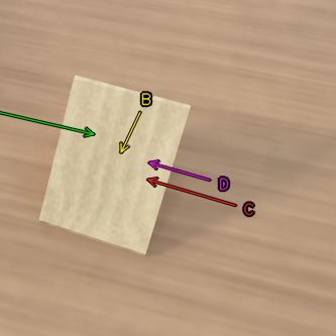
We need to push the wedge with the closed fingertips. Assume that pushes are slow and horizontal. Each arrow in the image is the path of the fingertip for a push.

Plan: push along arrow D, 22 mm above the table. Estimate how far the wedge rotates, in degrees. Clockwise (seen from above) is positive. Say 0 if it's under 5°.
0
